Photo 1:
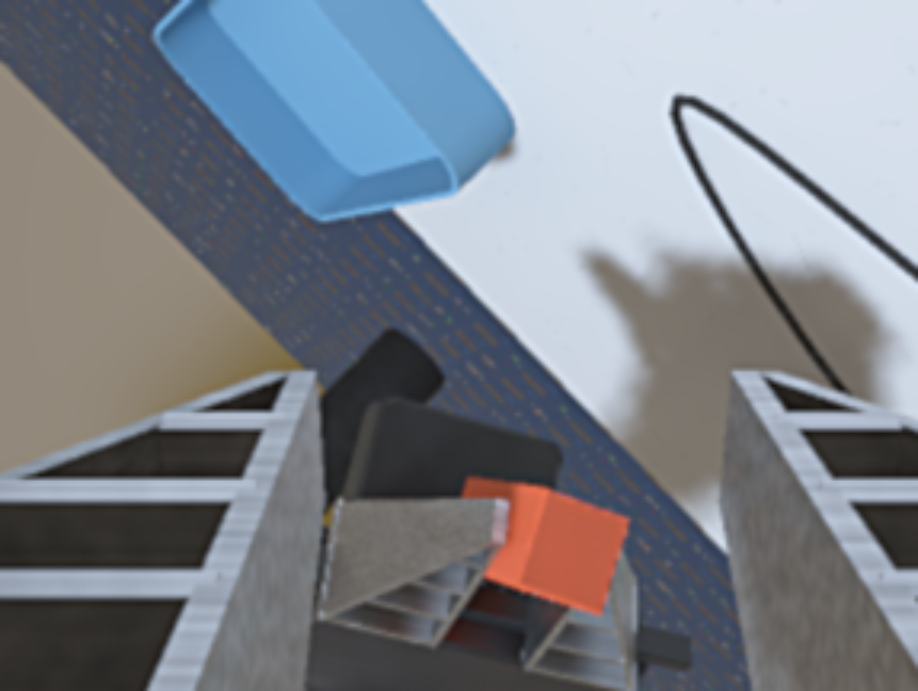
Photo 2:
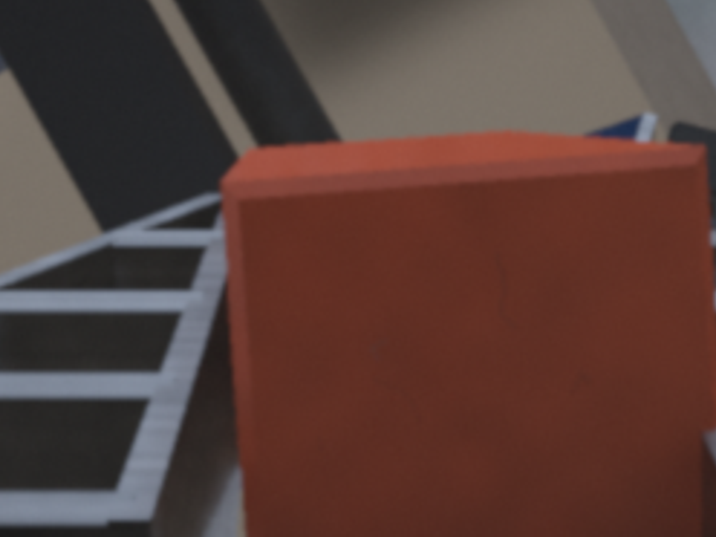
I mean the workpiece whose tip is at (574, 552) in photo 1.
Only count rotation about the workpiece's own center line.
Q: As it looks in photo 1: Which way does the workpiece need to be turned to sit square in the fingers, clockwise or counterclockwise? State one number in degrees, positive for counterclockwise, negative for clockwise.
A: 4

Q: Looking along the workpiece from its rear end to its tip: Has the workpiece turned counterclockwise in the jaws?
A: Yes

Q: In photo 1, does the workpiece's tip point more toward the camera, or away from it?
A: Toward

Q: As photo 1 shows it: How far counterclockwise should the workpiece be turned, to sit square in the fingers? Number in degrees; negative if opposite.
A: 4

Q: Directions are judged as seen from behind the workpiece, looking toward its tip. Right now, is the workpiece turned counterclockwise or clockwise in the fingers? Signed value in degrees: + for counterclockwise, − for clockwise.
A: 4
